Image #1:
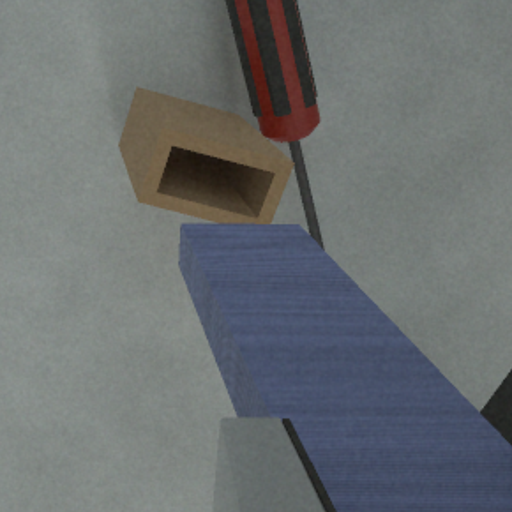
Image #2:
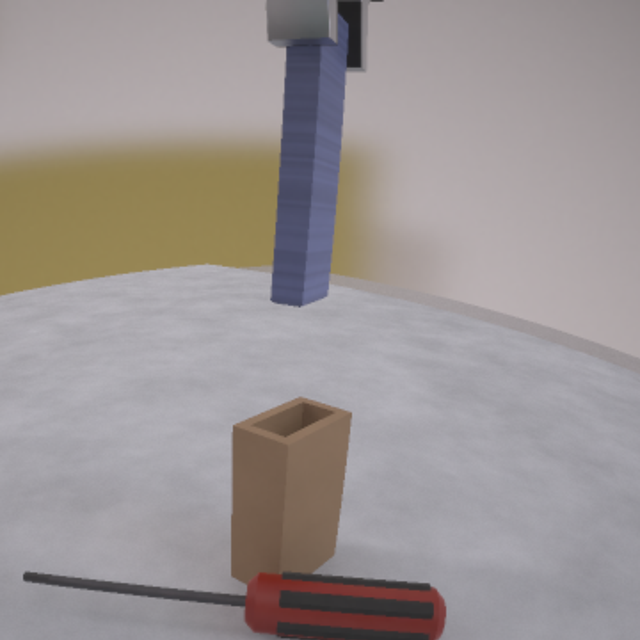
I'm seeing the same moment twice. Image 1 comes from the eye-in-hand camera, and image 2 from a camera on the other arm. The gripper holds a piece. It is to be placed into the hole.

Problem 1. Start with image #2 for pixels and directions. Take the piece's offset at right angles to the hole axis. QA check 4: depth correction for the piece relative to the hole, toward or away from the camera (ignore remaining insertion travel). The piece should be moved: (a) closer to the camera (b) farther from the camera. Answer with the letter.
a

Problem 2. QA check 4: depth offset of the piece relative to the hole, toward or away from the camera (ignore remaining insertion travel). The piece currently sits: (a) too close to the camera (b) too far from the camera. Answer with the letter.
b

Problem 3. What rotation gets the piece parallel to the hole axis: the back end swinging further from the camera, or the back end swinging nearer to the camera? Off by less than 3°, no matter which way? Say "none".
none

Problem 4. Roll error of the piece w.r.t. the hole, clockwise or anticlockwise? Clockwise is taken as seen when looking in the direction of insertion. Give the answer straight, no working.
Anticlockwise

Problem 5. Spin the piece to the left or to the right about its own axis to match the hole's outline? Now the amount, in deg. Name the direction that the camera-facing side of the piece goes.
Left, 15°

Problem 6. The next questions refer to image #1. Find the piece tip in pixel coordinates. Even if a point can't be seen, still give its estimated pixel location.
(237, 243)

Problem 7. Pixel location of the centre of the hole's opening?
(215, 182)

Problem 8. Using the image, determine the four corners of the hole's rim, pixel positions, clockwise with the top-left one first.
(172, 145), (275, 173), (257, 218), (156, 192)

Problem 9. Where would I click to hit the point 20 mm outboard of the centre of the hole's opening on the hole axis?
(234, 209)

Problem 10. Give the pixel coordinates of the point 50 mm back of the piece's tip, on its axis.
(319, 370)

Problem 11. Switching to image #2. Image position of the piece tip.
(300, 300)

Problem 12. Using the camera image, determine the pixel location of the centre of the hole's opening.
(295, 418)

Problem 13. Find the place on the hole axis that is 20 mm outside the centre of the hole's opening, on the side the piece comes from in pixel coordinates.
(298, 356)

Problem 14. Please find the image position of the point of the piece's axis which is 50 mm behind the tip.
(313, 134)

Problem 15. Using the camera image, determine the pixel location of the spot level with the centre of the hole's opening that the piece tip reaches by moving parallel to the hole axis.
(294, 413)

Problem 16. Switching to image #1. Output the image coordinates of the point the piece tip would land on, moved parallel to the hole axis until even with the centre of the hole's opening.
(201, 188)

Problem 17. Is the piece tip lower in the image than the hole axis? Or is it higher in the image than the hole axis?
Lower

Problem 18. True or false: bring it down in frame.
False
